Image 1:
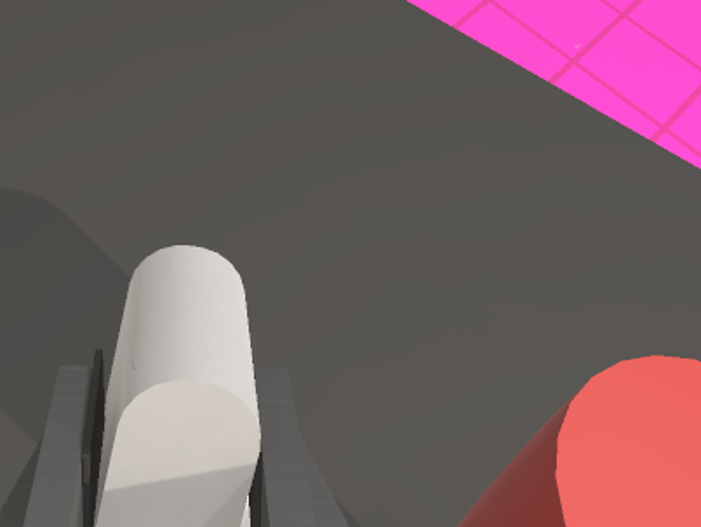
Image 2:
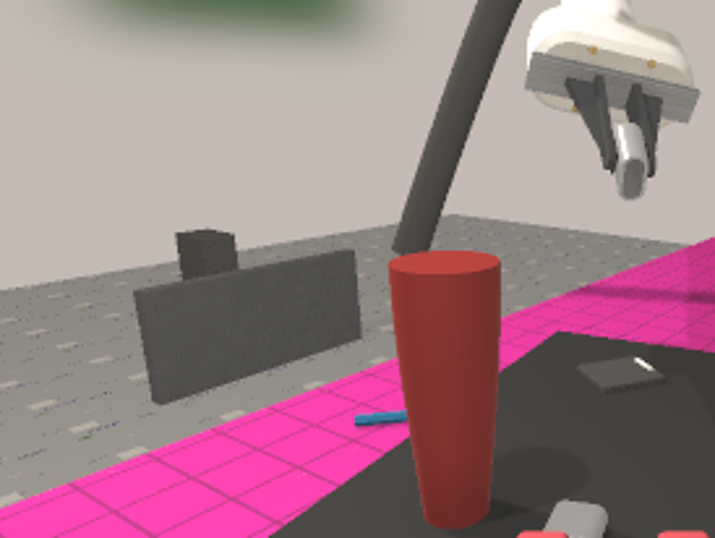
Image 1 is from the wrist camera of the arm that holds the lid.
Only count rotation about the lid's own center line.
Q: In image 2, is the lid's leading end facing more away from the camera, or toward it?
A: Toward
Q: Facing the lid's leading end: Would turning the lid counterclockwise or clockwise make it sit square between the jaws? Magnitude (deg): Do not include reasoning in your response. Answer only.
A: Clockwise, 12°
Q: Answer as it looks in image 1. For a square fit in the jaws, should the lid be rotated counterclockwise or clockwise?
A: Counterclockwise
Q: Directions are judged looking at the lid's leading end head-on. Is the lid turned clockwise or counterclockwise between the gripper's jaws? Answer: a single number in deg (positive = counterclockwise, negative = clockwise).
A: 12
